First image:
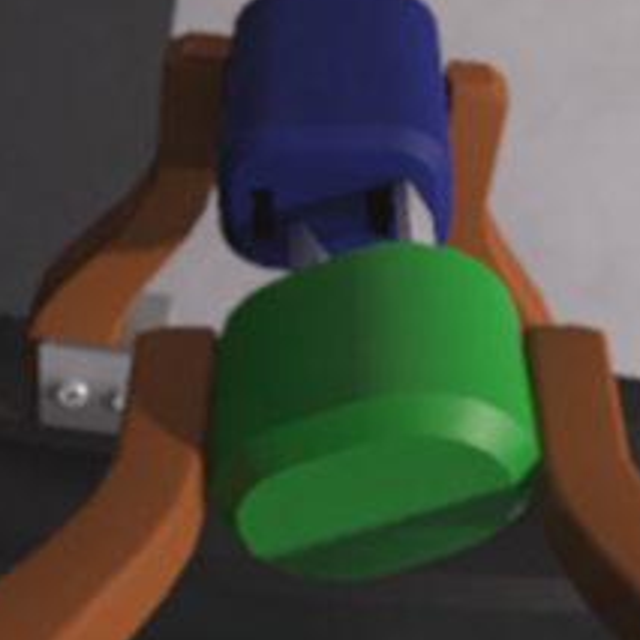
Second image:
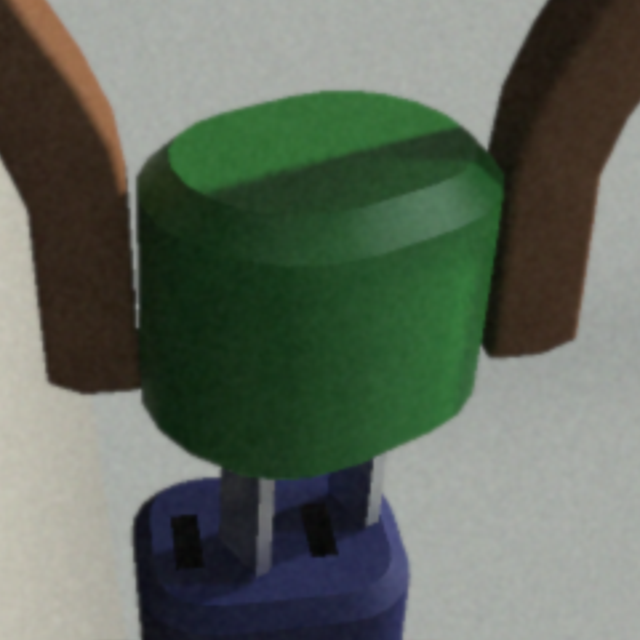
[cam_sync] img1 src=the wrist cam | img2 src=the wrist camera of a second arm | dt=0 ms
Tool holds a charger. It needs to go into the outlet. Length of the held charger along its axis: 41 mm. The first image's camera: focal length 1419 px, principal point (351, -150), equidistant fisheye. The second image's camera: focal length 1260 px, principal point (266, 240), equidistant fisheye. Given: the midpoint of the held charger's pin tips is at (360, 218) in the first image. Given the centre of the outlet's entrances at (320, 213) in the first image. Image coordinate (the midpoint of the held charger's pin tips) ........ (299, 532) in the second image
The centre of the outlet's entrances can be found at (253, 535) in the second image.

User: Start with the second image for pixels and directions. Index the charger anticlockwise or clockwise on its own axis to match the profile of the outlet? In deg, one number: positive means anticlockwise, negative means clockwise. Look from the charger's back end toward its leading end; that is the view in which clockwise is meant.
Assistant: -26
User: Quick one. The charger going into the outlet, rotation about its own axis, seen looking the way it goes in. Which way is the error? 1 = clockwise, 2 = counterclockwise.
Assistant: 2
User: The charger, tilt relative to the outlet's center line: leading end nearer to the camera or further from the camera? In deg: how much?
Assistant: 0 deg
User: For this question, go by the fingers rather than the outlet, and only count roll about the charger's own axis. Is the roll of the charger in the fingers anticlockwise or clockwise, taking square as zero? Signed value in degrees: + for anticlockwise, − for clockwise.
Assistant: 26
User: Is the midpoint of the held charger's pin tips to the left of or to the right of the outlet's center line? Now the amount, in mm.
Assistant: Right, 4.4 mm
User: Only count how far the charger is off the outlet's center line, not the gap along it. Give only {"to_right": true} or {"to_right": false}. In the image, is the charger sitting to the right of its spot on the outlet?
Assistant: {"to_right": true}
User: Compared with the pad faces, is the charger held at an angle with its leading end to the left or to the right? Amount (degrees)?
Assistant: Left, 2 deg
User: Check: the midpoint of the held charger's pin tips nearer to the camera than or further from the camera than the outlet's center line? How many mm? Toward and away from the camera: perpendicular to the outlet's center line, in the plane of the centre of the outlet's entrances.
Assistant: Further, 0.2 mm
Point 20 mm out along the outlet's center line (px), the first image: (317, 343)
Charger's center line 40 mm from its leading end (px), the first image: (375, 505)
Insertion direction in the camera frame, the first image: [0.00, -0.44, 0.90]
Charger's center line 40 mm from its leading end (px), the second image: (324, 155)
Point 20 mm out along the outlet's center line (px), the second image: (253, 368)
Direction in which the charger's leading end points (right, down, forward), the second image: [-0.03, 0.86, 0.50]
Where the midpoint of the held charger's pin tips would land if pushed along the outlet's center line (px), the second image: (299, 535)
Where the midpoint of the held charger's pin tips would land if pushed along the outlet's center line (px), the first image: (360, 216)
